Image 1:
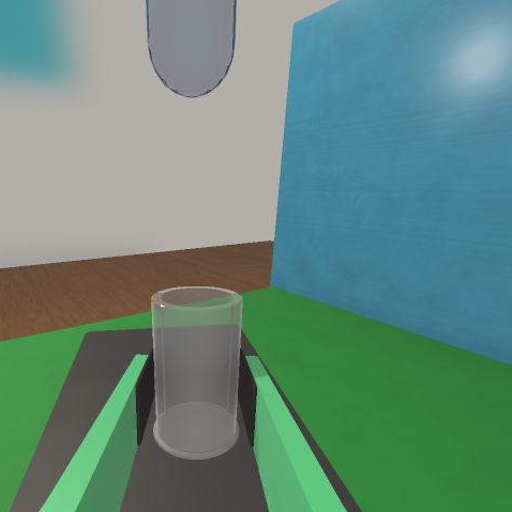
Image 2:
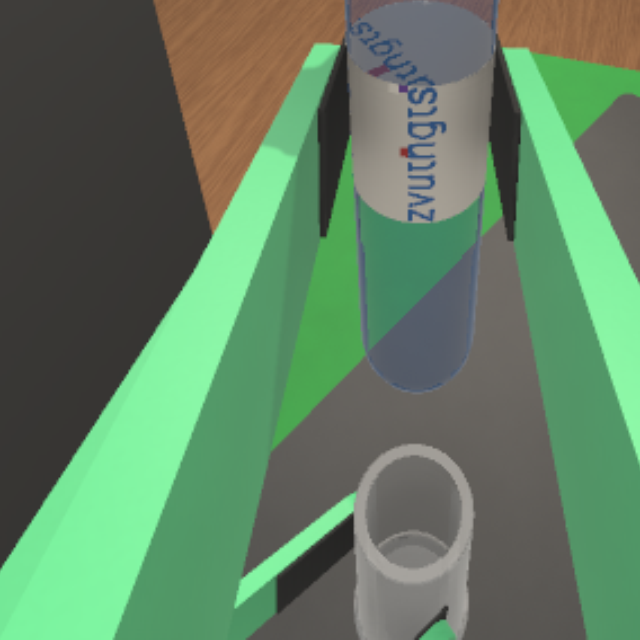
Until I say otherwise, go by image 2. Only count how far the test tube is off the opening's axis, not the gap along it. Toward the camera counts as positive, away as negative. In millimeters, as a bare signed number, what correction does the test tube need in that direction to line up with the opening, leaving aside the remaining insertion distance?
2.8

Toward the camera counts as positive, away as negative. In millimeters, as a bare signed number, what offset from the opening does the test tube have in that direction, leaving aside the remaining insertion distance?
-2.8
